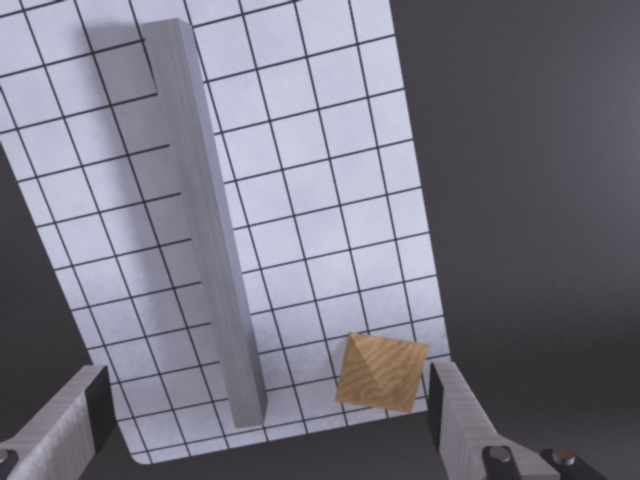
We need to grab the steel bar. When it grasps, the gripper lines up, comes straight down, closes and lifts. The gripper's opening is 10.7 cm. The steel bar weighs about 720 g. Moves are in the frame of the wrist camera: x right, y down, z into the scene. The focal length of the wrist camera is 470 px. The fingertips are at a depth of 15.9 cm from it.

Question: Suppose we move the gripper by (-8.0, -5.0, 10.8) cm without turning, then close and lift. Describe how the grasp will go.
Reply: It's held firmly, and lifts cleanly.

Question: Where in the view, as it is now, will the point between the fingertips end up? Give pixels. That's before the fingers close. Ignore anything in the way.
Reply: (149, 243)
